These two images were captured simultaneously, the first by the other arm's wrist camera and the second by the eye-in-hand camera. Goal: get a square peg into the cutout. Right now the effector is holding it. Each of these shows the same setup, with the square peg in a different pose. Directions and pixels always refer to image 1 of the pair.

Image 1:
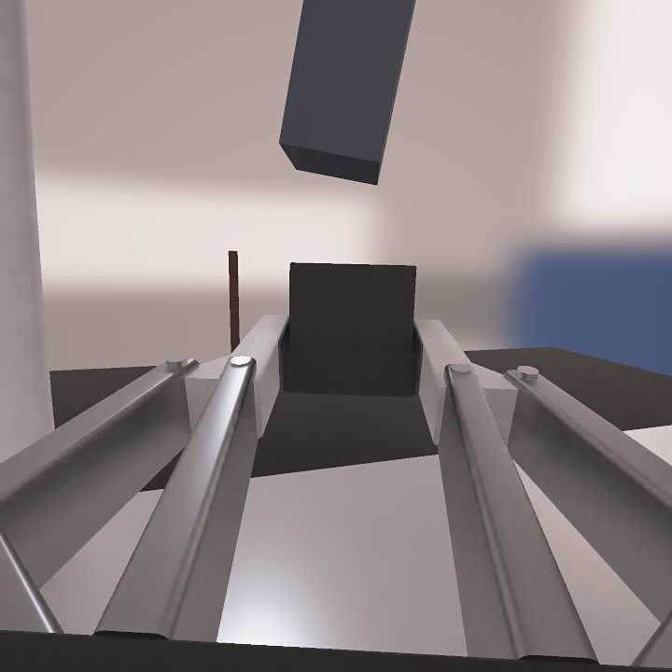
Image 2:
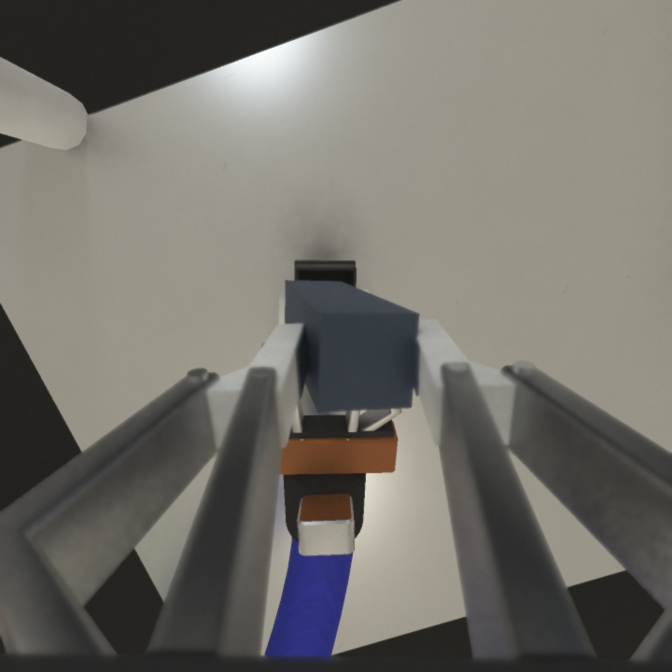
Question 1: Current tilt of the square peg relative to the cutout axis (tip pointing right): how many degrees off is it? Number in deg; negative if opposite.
-10
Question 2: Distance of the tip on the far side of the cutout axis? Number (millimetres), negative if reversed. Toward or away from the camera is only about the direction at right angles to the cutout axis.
0
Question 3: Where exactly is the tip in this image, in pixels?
(333, 166)
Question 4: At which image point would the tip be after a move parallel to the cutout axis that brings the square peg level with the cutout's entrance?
(330, 263)
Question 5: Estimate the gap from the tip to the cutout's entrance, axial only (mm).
30 mm

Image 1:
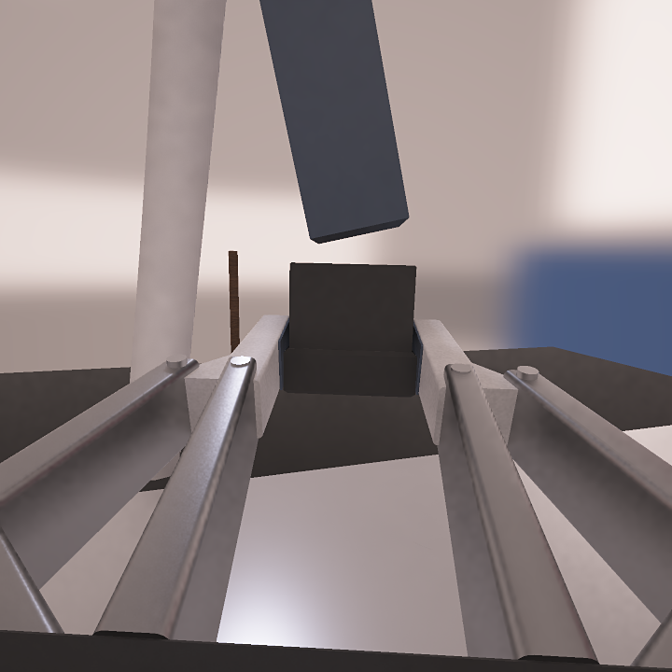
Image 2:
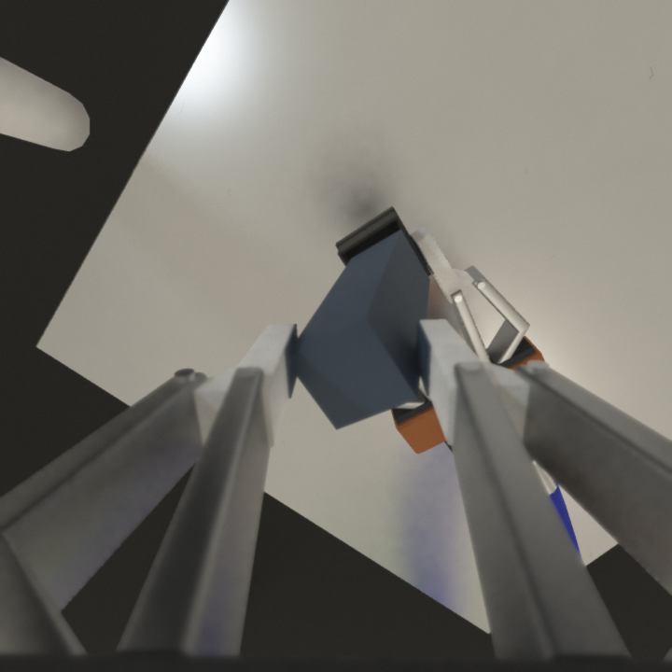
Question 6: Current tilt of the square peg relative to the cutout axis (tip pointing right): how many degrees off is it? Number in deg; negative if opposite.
13
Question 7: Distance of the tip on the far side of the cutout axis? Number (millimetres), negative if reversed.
-1
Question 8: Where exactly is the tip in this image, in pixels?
(358, 232)
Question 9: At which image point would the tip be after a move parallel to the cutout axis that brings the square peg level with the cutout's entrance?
(357, 264)
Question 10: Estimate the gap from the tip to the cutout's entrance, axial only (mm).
10 mm

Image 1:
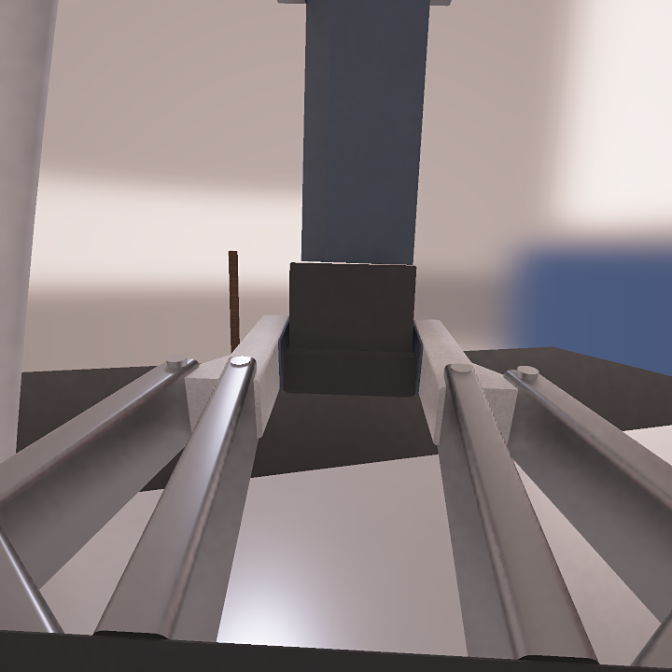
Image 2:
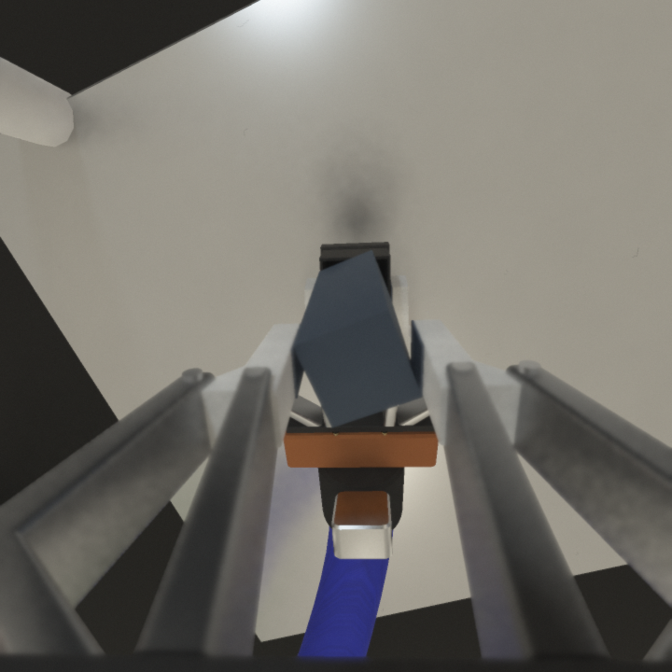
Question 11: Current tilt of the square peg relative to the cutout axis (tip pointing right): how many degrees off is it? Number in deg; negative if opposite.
-1
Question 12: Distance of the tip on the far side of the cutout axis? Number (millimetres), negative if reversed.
3
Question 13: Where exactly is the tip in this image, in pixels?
(353, 263)
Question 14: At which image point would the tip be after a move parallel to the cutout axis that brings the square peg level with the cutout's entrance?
(353, 263)
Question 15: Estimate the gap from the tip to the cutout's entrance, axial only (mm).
0 mm

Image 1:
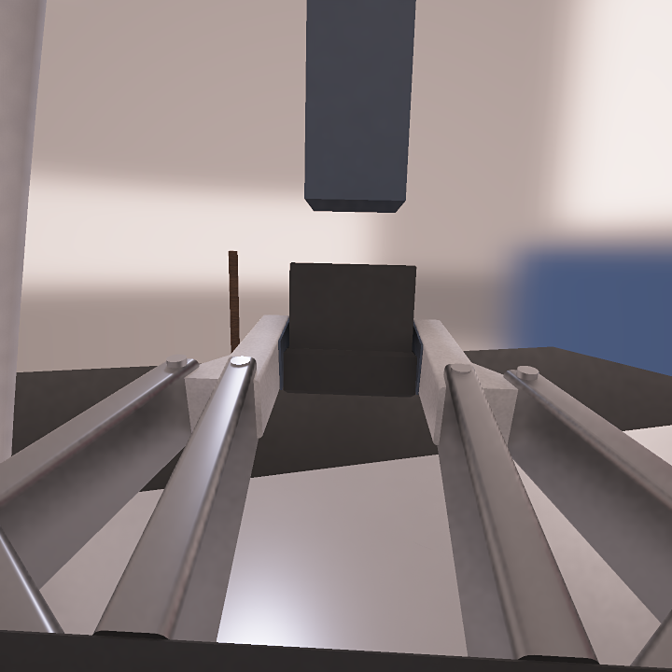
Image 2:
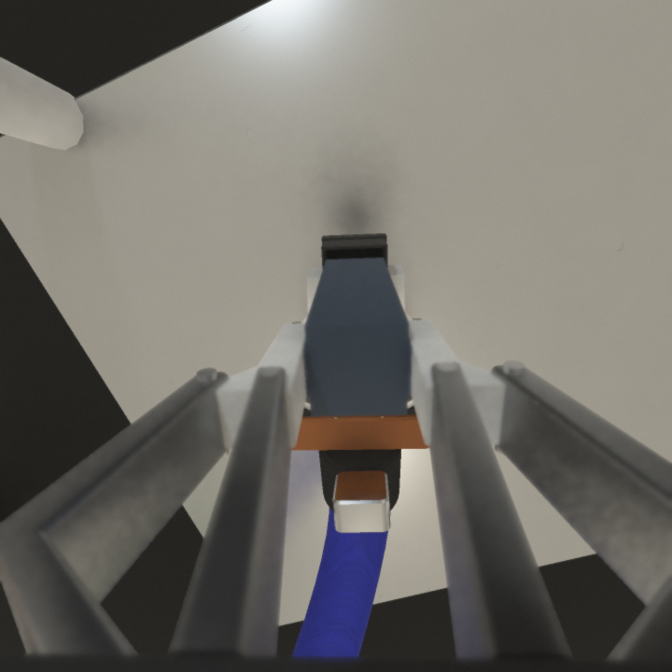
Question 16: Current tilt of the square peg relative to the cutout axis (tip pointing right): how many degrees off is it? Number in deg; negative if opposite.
0
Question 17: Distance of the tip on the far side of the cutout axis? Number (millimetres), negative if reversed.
0
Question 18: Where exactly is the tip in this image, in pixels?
(354, 206)
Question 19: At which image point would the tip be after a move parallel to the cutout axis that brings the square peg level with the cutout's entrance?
(352, 263)
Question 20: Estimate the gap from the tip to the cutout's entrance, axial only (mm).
18 mm

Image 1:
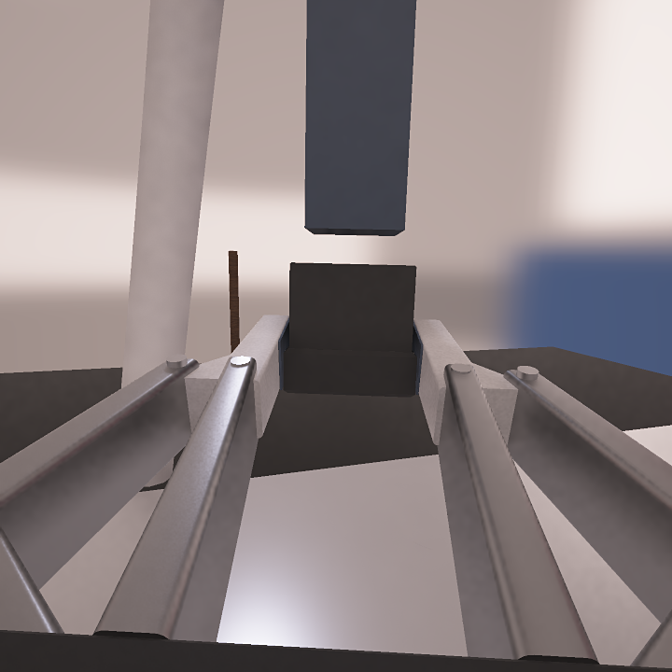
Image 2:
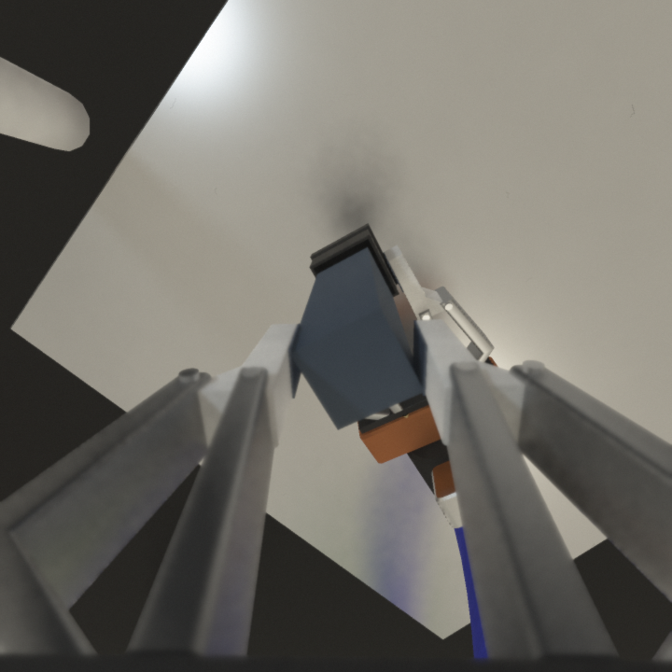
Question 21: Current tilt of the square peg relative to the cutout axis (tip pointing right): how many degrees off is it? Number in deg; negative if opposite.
0
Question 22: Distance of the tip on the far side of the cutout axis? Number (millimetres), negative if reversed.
0
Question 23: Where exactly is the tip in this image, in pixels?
(354, 232)
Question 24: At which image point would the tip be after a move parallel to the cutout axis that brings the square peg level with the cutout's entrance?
(353, 263)
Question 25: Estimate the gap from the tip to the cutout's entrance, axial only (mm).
10 mm

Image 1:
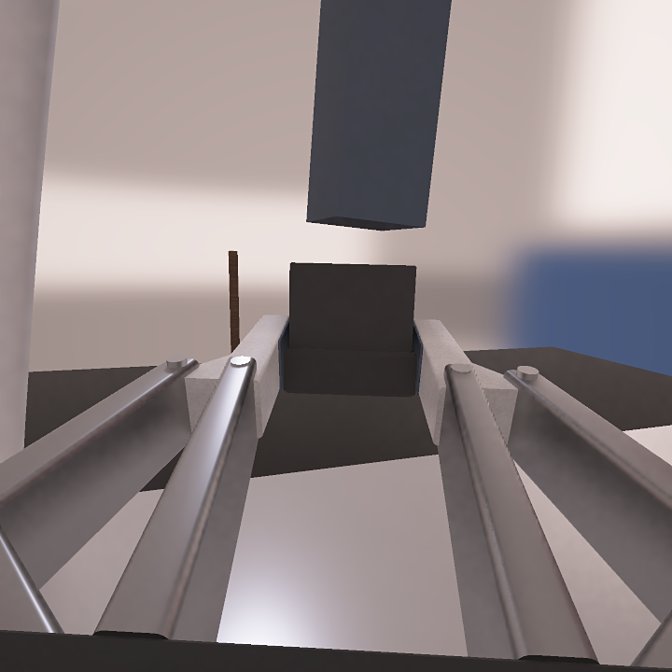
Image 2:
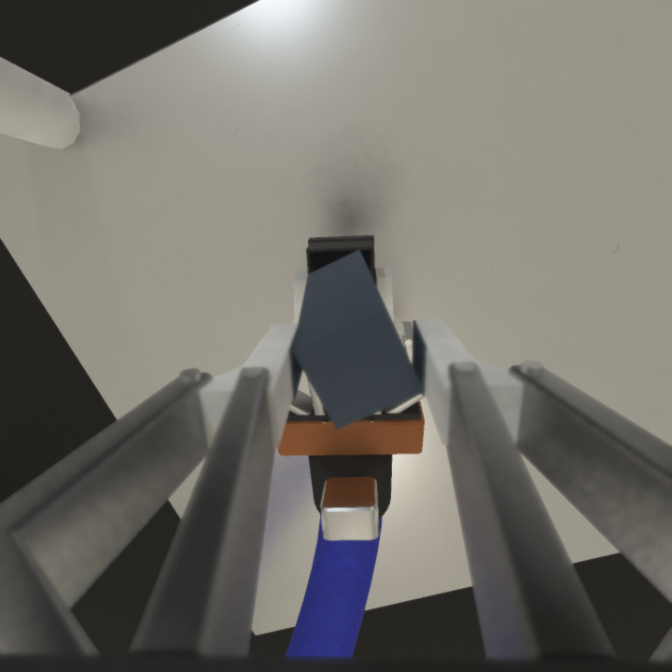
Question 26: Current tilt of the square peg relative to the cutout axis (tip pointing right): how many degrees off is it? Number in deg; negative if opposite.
-3
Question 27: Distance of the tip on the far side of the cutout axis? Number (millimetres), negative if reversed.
0
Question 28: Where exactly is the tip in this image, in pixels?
(362, 224)
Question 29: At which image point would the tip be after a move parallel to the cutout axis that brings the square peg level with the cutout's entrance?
(360, 264)
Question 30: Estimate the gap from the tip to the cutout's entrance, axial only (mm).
13 mm
